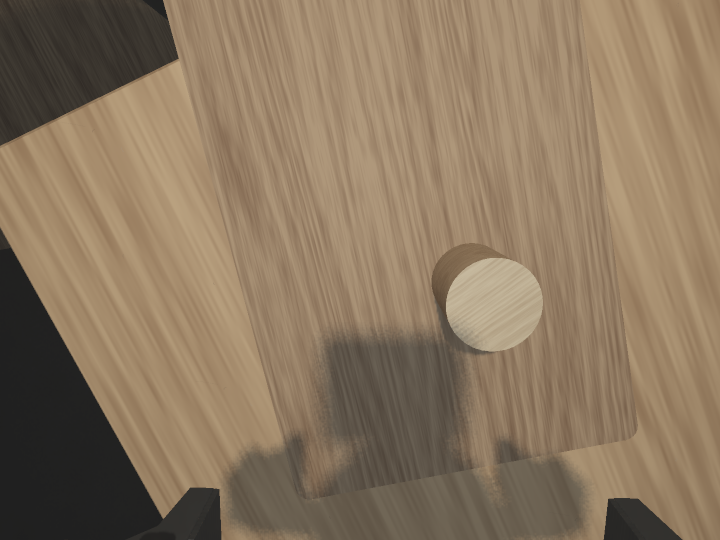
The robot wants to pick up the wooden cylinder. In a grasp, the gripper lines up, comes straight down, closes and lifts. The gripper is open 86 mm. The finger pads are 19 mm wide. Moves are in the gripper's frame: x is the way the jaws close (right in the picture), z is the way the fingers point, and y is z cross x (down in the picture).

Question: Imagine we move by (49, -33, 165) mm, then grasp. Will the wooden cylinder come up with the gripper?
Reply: Yes.

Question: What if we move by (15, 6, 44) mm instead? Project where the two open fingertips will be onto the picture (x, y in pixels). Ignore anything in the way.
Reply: (310, 447) and (584, 453)

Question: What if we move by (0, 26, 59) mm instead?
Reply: (274, 476) and (517, 482)
